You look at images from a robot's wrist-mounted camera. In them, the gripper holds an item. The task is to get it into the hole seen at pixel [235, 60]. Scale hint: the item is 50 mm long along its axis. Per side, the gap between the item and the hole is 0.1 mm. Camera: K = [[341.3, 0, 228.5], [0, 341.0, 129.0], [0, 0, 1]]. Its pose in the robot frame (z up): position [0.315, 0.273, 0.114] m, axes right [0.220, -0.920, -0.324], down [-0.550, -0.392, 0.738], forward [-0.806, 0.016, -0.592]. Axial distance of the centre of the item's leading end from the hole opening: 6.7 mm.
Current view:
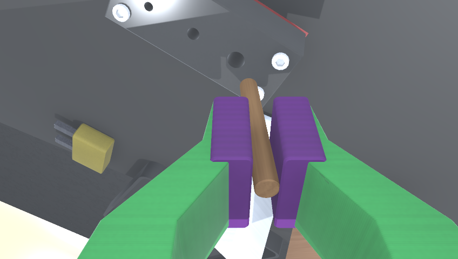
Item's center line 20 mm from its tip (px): (254, 117)
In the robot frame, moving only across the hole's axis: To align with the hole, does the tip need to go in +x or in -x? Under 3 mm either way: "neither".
+x
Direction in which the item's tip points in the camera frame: [-0.04, -0.59, 0.81]
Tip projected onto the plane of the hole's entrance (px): (251, 76)
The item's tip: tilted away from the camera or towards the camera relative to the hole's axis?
Away
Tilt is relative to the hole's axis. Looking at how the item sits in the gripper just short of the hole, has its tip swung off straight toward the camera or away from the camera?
Its tip has swung 6.3° away from the camera.
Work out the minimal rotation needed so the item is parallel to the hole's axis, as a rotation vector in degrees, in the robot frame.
[-13, -6, 3]
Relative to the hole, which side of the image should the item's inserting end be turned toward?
Right
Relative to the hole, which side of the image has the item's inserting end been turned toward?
Left
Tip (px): (248, 85)
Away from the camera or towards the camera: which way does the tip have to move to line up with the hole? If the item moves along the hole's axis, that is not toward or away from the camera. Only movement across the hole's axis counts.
Towards
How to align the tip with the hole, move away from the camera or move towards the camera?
Towards
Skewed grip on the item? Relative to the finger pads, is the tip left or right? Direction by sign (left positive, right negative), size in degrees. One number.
2.4
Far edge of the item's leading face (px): (245, 92)
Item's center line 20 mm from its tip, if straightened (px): (237, 118)
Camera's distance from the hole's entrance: 12.3 cm
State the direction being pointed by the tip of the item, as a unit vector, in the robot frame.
[-0.34, 0.28, -0.90]
